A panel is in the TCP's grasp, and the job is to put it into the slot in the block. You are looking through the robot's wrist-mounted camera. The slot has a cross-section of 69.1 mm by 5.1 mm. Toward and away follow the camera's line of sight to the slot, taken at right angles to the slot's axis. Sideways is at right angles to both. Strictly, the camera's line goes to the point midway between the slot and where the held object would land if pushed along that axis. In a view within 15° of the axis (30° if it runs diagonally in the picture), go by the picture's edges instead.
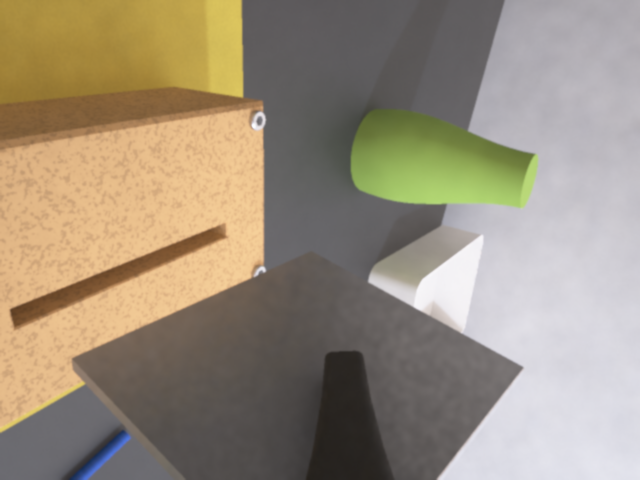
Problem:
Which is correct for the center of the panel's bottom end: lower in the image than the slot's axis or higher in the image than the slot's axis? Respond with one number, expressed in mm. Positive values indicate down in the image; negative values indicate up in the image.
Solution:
-0.3
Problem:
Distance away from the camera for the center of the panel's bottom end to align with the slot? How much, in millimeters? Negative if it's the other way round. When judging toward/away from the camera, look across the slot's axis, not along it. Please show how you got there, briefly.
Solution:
Leading end at [215, 298], slot at [139, 266]
Gap along the axis ≈ 35.6 mm
Pushed straight in, it lands at [119, 255]
Its miss has a component of 22.7 px toward the camera
Scale that way ≈ 2.88 px/mm
Offset = 22.7 / 2.88 = 7.9 mm
Answer: 7.9
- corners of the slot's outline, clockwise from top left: [10, 309], [226, 222], [227, 236], [15, 328]
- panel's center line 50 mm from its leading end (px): [394, 425]
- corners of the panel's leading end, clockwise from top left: [70, 357], [310, 250], [309, 259], [72, 369]
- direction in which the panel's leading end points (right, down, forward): [-0.75, -0.39, 0.53]
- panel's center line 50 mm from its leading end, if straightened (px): [412, 386]
